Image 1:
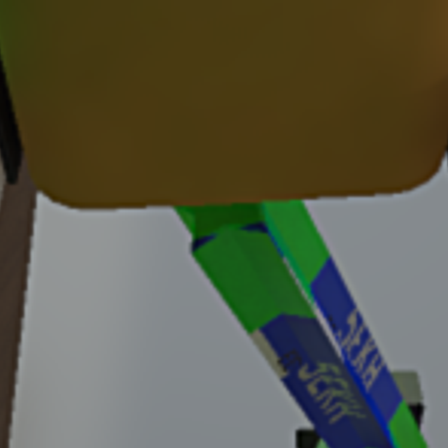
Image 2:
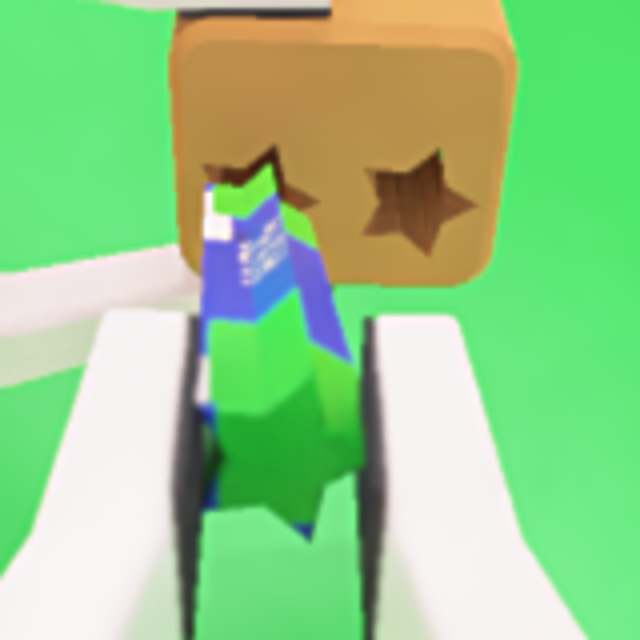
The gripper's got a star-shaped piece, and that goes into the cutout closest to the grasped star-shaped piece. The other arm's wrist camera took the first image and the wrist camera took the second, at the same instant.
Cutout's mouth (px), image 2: [255, 200]
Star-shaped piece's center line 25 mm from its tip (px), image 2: [257, 255]
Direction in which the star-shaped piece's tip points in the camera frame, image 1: [-0.30, -0.64, -0.70]
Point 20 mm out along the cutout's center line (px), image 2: [252, 268]
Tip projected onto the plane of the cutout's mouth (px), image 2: [254, 179]
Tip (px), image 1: [224, 196]
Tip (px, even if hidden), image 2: [252, 217]
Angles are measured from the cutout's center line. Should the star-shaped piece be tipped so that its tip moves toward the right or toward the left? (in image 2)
Its tip should move toward the right.
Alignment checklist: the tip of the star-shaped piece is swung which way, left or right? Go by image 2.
left
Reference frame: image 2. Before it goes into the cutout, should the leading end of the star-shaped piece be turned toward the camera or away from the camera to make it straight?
toward
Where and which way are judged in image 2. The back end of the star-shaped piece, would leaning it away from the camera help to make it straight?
Yes
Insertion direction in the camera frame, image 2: [-0.04, -0.70, 0.72]
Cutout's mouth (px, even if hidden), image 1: [190, 131]
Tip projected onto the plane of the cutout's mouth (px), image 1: [223, 130]
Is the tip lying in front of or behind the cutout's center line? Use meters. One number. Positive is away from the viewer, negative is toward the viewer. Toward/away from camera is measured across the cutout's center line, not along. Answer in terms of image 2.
-0.0037
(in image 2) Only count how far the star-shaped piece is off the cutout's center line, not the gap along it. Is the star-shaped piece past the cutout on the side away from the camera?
No
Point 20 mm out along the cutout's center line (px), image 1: [196, 238]
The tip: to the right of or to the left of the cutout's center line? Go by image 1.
Right
